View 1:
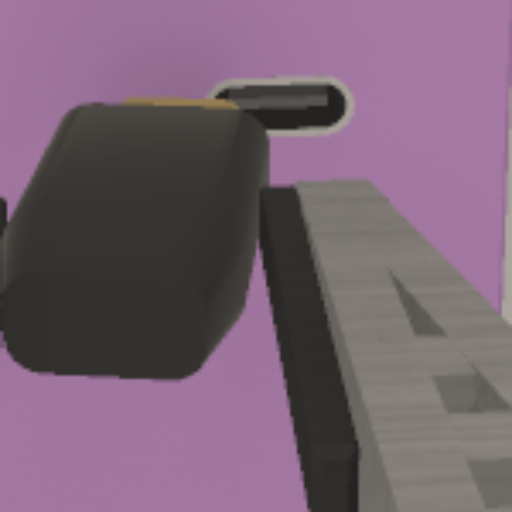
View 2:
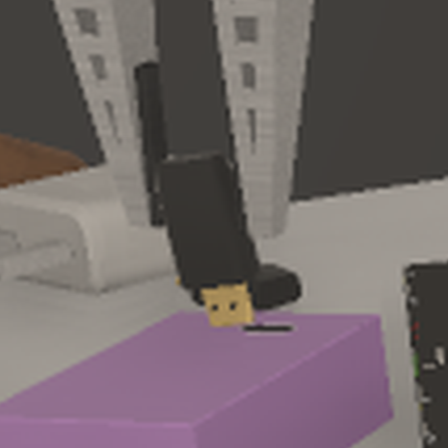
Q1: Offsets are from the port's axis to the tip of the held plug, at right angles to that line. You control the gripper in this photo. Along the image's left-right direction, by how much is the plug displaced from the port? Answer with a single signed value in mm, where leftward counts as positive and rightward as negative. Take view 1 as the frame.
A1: +7 mm
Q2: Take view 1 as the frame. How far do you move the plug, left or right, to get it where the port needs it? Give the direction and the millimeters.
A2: 7 mm right
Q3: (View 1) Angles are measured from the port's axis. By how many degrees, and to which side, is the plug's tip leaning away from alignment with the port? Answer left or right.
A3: 7 degrees, right
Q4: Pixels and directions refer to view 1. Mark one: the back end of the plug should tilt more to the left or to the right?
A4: right
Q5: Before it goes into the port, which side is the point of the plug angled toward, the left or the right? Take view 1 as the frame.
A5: It's angled toward the right.
